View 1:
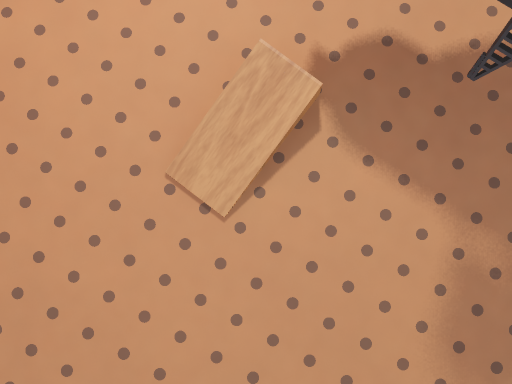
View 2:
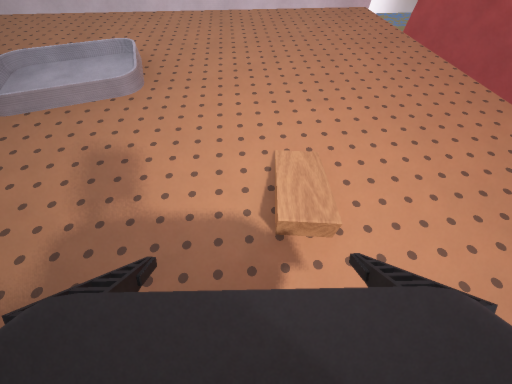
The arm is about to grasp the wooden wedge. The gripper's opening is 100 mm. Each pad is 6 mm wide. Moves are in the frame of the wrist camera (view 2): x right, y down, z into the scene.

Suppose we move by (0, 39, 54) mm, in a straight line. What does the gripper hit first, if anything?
The table

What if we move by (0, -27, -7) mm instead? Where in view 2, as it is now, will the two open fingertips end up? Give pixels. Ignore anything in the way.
(150, 209) and (355, 206)
